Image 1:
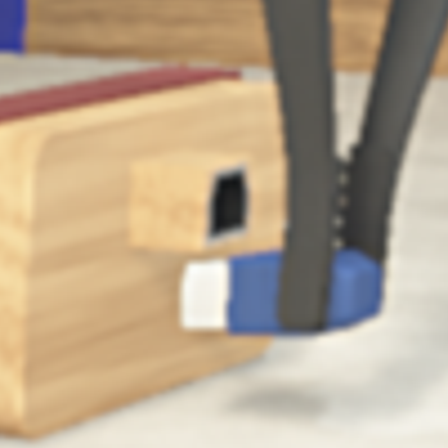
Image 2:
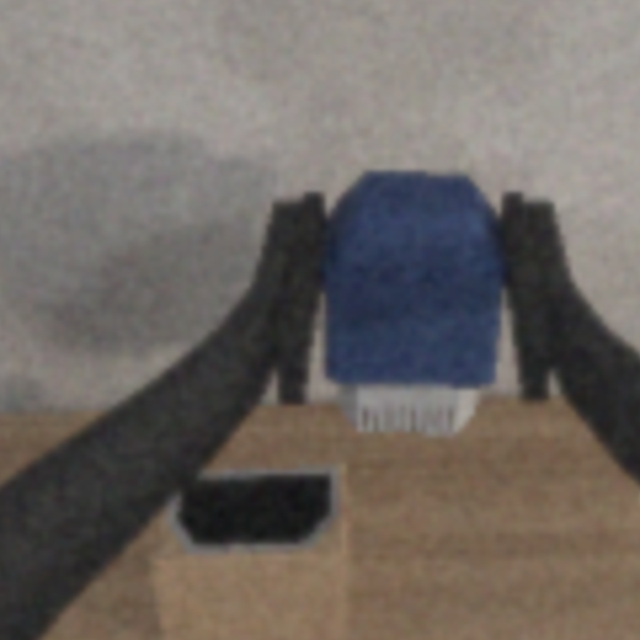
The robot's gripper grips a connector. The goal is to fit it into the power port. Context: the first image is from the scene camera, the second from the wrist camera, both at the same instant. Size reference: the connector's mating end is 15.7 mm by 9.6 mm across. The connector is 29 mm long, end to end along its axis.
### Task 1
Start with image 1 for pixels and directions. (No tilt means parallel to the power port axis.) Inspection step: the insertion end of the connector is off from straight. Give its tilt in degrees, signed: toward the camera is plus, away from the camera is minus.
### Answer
-2°

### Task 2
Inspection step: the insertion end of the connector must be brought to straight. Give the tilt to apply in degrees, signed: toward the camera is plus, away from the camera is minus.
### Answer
2°

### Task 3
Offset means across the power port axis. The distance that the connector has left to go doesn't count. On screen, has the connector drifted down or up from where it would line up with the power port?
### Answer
Down

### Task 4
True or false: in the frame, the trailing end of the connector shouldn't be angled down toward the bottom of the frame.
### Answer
False

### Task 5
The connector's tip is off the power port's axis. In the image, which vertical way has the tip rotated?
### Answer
Down

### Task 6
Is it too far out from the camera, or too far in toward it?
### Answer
Too far in toward the camera, 14.8 mm.

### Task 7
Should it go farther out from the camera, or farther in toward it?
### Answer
Farther out from the camera, 14.8 mm.
